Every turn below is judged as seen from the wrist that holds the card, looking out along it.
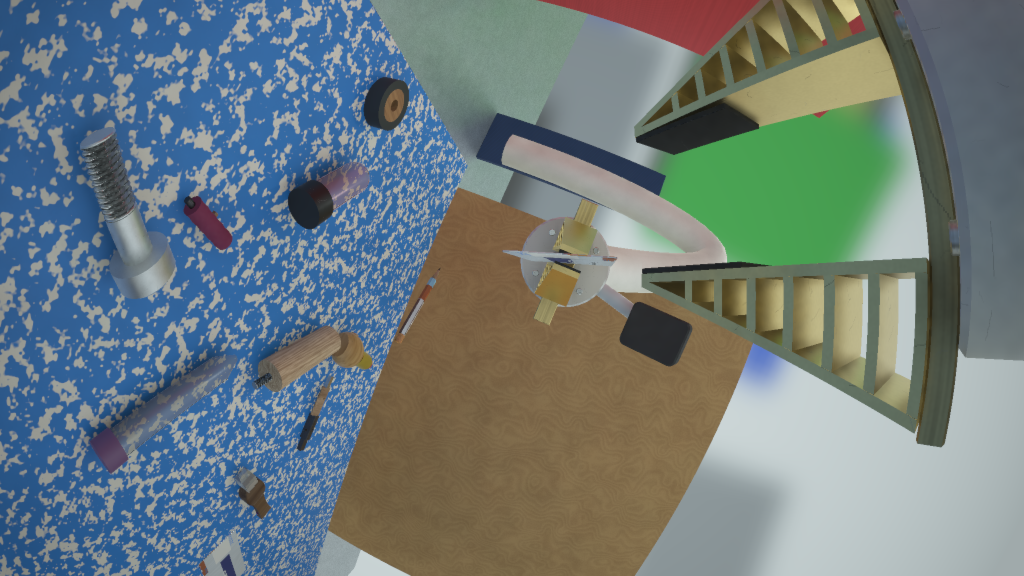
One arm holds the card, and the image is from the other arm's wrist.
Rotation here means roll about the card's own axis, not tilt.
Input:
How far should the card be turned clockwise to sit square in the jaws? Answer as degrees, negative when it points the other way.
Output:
-18.7
